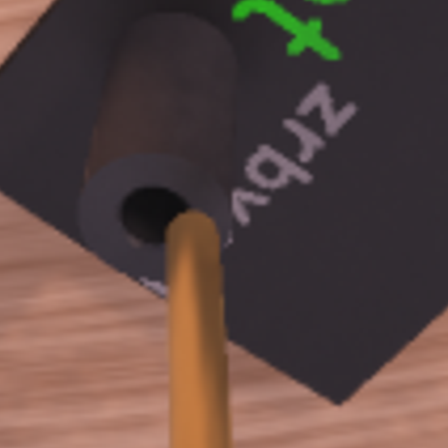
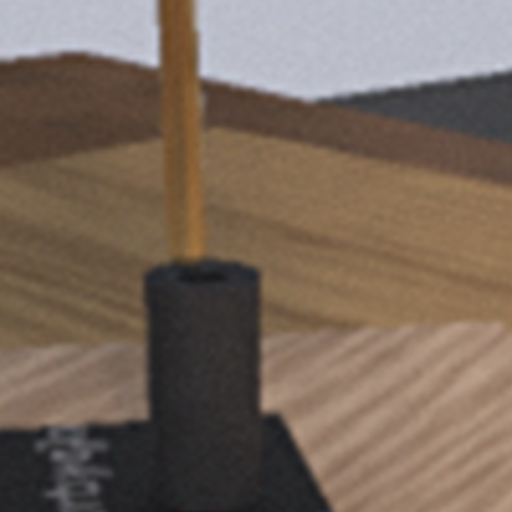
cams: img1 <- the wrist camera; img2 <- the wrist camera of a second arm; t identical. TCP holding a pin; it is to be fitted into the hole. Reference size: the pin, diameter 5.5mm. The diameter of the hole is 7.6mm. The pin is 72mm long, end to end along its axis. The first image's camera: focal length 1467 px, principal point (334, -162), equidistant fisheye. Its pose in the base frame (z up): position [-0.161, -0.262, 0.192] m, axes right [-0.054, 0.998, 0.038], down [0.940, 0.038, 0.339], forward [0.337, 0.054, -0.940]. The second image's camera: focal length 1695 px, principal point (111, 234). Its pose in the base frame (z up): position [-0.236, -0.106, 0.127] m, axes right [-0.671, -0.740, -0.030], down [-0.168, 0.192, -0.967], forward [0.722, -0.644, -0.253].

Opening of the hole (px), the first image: (154, 218)
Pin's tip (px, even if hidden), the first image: (192, 223)
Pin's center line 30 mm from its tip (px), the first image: (199, 404)
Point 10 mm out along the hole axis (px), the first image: (148, 274)
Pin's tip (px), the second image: (188, 265)
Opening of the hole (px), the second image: (202, 274)
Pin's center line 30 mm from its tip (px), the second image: (179, 57)
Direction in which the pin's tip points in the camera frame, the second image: [0.06, 0.95, 0.32]
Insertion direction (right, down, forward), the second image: [0.03, 0.97, 0.25]
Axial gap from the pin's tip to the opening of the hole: 2.6 mm
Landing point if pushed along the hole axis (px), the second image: (188, 282)
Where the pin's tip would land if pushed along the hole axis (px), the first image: (193, 209)
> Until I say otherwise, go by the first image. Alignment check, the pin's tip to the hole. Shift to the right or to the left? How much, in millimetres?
Left, 4.1 mm
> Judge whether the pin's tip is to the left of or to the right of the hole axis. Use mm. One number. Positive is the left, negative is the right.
-4.1
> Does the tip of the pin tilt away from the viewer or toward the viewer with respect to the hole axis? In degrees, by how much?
Away, 2 degrees
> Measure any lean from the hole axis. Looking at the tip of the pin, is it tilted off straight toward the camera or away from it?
Away
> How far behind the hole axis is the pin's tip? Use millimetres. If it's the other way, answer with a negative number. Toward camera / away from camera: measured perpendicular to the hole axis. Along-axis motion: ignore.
-1.8
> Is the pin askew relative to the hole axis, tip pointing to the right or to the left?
Left
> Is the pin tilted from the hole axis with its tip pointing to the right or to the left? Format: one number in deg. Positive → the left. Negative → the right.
4
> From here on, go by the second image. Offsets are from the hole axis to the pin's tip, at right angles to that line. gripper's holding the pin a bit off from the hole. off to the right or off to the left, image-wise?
to the left
